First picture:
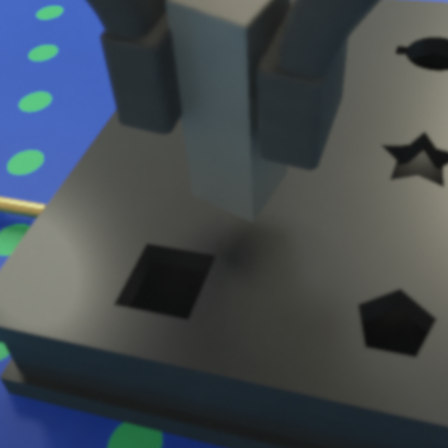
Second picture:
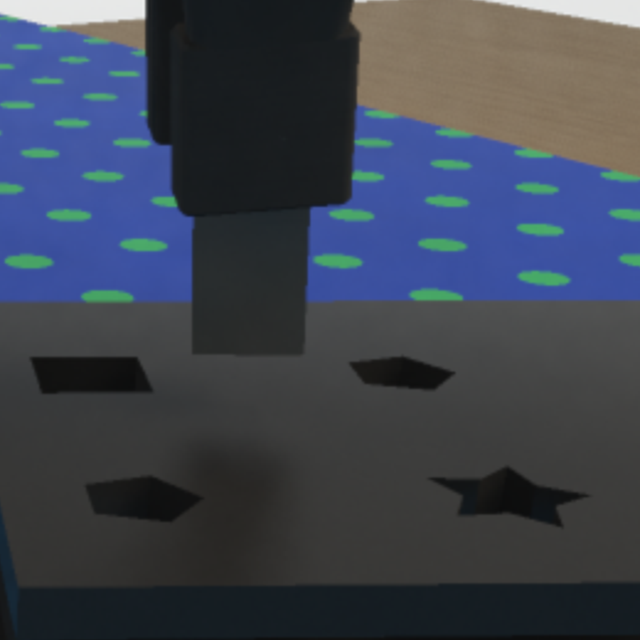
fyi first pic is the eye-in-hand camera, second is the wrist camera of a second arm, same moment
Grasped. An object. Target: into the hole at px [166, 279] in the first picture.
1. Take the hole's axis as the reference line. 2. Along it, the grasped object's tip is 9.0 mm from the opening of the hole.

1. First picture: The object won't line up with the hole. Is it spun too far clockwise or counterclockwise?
It's spun 13° too far clockwise.
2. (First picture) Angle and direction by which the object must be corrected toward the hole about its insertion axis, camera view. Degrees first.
13° counterclockwise
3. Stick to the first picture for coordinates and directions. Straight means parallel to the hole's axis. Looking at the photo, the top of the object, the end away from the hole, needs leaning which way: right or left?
left
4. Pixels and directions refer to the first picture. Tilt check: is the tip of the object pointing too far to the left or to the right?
left
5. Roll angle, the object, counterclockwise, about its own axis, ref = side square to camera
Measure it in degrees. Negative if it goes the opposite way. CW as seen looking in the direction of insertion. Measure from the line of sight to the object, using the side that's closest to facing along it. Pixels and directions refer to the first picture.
-33
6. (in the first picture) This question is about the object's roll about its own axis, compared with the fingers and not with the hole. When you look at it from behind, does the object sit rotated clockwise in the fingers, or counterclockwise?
clockwise
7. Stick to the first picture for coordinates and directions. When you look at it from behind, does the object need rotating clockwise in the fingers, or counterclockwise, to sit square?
counterclockwise
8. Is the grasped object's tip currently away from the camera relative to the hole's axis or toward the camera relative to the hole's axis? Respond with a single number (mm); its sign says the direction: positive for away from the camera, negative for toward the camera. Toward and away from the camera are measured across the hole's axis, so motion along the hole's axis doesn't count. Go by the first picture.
+11.7
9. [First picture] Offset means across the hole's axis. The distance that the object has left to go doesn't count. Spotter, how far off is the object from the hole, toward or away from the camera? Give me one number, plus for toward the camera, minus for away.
-11.7 mm
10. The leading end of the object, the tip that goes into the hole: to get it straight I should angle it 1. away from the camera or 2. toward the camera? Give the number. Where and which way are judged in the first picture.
2
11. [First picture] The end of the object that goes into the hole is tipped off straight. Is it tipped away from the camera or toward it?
away
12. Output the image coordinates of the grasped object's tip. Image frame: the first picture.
(240, 184)
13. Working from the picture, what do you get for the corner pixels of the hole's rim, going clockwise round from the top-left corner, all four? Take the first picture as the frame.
(146, 243), (216, 255), (188, 320), (113, 304)
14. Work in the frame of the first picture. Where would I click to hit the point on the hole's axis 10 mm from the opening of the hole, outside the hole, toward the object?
(157, 245)
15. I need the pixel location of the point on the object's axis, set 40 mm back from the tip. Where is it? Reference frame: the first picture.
(231, 30)
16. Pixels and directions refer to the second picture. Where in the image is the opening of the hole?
(90, 374)
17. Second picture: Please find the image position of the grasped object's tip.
(249, 333)
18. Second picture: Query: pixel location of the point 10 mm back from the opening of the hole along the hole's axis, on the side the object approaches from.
(94, 303)
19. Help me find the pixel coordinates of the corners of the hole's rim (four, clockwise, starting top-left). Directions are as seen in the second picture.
(29, 357), (137, 356), (154, 392), (41, 393)
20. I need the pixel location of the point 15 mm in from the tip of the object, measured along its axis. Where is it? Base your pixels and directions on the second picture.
(251, 223)
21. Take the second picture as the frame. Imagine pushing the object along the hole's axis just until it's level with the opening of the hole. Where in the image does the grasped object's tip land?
(242, 398)
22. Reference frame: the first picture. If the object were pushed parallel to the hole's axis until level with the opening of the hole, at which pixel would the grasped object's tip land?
(244, 215)
